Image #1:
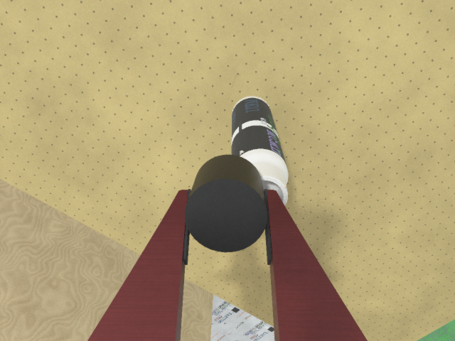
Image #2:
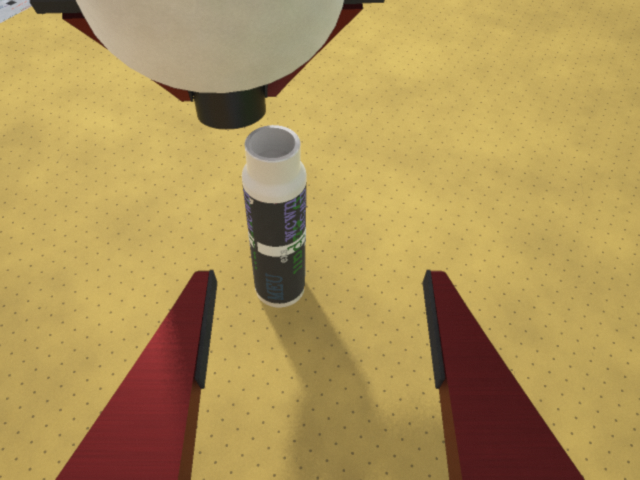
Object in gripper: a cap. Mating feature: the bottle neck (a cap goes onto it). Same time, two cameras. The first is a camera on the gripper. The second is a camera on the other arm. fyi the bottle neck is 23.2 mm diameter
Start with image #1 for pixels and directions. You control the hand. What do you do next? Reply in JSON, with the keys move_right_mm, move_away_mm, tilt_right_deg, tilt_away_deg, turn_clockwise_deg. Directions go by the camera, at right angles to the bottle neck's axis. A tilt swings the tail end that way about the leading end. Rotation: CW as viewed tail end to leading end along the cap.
{"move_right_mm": 14.5, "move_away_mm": 12.3, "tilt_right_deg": 1, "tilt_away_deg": 9, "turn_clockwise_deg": 0}
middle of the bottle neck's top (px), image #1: (262, 198)
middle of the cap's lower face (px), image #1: (228, 186)
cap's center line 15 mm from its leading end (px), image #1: (227, 202)
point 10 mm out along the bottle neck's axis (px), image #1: (264, 211)
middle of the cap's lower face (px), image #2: (231, 112)
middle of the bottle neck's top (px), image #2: (272, 142)
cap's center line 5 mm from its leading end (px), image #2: (230, 101)
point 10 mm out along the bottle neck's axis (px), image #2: (271, 123)
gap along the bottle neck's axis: 8.1 mm
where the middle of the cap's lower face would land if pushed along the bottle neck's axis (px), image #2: (233, 127)
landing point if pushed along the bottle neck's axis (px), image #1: (228, 176)
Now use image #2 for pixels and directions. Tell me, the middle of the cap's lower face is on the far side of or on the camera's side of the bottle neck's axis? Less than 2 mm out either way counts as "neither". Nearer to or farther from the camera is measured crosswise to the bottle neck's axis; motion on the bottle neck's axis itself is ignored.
far side
